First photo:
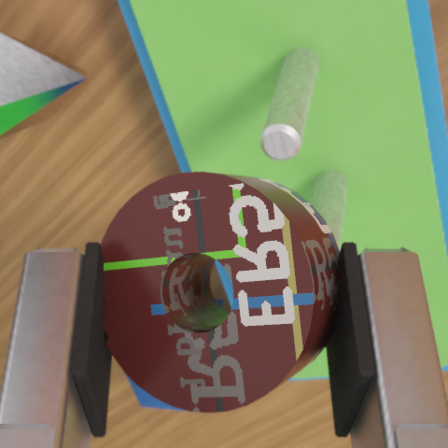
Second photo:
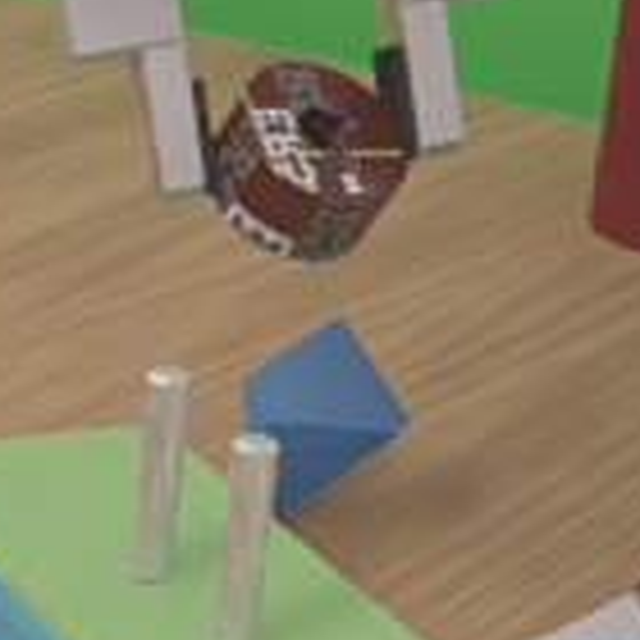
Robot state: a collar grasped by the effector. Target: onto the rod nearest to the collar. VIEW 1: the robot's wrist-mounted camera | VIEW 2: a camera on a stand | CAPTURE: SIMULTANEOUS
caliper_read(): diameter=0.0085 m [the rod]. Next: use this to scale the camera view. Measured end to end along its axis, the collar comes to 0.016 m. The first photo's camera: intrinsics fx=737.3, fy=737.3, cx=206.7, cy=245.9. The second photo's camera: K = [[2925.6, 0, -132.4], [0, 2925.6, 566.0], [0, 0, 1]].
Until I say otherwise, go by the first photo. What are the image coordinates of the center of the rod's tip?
(279, 145)
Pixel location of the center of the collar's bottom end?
(241, 281)
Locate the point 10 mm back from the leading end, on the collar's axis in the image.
(215, 288)
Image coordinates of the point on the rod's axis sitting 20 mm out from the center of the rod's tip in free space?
(265, 197)
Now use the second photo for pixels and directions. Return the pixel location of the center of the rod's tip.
(256, 440)
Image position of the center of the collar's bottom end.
(285, 191)
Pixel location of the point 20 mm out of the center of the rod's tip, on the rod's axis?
(267, 337)
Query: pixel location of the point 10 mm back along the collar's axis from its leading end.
(310, 155)
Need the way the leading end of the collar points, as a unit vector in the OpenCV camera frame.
[-0.31, 0.53, 0.79]
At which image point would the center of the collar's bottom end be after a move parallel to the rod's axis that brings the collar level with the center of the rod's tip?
(257, 446)
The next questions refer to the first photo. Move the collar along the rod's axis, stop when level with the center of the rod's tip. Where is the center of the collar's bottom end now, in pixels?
(282, 131)
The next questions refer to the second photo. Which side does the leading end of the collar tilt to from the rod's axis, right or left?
Left
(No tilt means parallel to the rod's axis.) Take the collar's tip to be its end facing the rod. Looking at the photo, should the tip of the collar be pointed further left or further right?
It should be pointed further right.
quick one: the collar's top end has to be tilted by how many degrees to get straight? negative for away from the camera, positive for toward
-28.2°
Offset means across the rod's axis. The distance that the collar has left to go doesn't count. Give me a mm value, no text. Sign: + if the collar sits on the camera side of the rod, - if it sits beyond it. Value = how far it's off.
3
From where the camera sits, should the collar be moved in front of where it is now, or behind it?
behind
